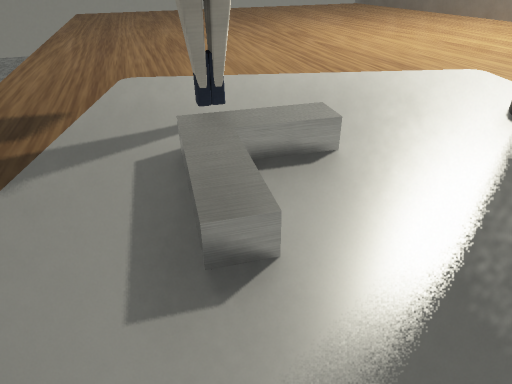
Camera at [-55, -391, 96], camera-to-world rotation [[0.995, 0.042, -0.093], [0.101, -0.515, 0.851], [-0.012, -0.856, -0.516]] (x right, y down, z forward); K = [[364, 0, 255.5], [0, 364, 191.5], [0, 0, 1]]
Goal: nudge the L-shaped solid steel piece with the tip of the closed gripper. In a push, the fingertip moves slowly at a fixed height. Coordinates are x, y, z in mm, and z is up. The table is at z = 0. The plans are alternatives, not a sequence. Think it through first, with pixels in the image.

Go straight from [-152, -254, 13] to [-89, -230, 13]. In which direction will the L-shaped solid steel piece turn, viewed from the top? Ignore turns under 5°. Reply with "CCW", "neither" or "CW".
Center of mass: [244, 154]
Path: [79, 183] to [224, 165]
Looking along the push, its line passes 16 mm right of the center of mass.
Pushing on the right turns it counterclockwise.
Answer: CCW

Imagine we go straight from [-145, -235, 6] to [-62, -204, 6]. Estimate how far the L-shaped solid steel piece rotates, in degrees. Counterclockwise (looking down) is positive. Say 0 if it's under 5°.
Center of mass: [244, 154]
Path: [115, 178] to [279, 158]
Looking along the push, its line passes 1 mm right of the center of mass.
That leaves almost no lever to turn it.
Answer: 0

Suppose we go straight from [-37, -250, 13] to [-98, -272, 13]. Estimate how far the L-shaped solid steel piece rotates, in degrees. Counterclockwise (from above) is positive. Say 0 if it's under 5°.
Center of mass: [244, 154]
Path: [331, 190] to [184, 213]
Looking along the push, its line passes 52 mm left of the center of mass.
Pushing on the left turns it clockwise.
Answer: -31
